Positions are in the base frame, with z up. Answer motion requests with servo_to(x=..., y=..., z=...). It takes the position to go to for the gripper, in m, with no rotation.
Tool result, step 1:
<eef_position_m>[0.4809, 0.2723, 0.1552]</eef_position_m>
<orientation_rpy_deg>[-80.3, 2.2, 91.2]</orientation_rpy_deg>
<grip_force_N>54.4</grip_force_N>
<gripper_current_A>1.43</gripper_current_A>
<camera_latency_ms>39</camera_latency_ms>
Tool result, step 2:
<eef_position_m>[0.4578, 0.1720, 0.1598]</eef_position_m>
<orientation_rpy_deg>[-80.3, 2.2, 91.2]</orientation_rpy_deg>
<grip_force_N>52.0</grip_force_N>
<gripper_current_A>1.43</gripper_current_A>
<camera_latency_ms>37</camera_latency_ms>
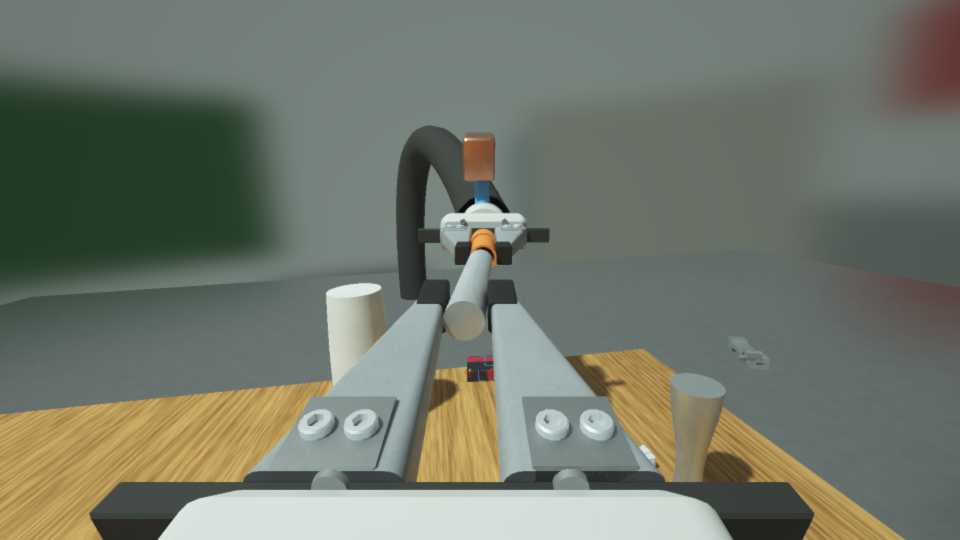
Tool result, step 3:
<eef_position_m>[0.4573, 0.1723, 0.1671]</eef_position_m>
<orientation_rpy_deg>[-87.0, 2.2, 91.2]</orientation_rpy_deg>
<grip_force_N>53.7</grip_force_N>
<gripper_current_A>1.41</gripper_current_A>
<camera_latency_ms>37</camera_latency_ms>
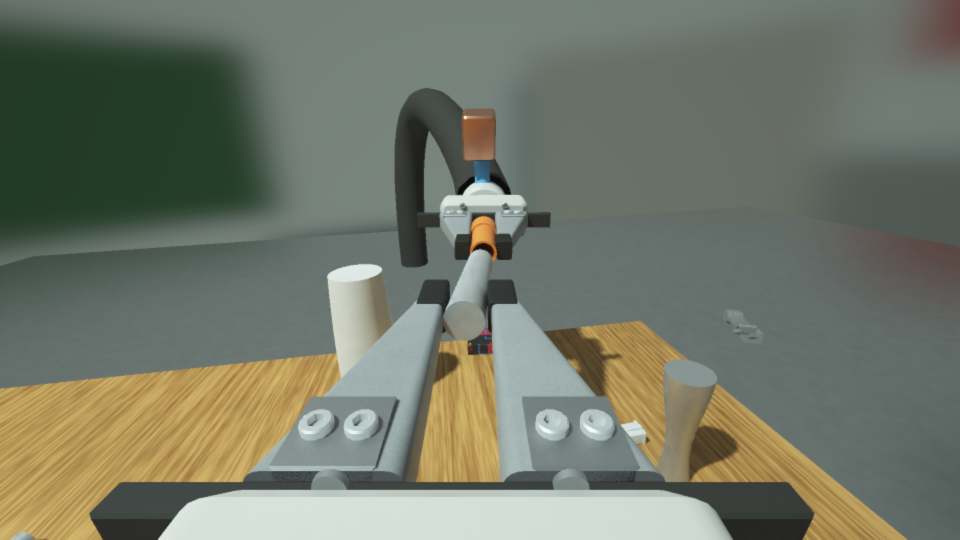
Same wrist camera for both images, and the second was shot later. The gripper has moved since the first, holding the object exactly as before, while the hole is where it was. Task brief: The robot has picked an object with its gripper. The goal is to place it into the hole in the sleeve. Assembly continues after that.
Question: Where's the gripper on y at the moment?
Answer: 0.1723
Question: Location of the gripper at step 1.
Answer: [0.4809, 0.2723, 0.1552]
